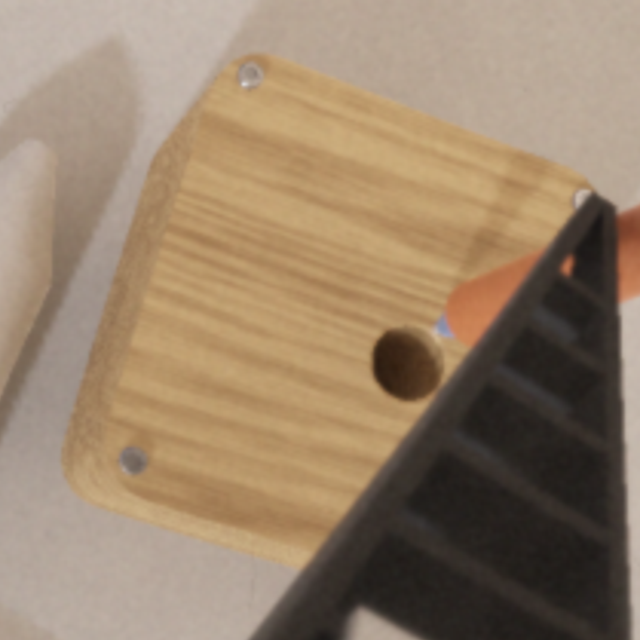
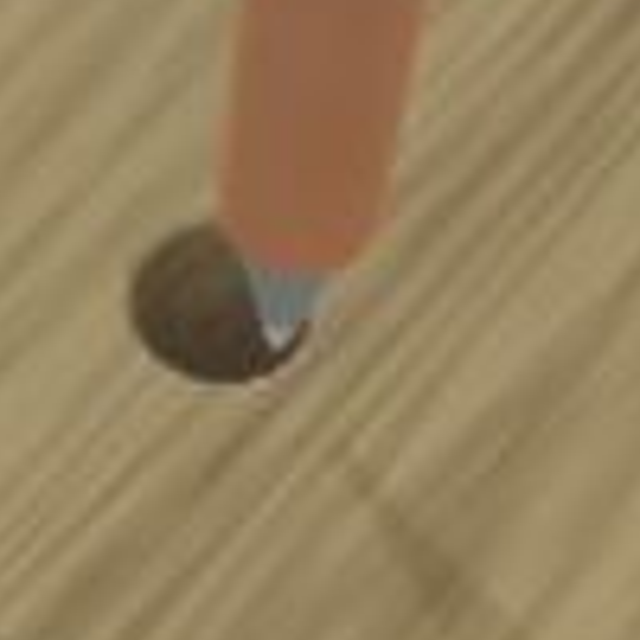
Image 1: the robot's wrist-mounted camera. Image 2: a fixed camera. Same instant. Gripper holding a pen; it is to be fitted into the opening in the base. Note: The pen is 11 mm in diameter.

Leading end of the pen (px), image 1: [435, 330]
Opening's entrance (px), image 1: [409, 362]
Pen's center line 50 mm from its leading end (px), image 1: [560, 282]
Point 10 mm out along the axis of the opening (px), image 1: [429, 355]
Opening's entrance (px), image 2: [223, 299]
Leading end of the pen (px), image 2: [277, 342]
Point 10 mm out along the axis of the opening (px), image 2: [231, 227]
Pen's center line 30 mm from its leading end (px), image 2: [313, 109]
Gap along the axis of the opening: 3.6 mm
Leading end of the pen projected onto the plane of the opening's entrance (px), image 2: [273, 366]
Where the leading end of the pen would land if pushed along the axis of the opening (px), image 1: [428, 333]
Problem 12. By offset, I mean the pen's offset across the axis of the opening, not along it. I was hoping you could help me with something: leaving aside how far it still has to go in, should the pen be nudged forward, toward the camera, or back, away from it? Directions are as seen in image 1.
forward
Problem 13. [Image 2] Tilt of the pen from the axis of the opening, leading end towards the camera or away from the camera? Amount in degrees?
0°
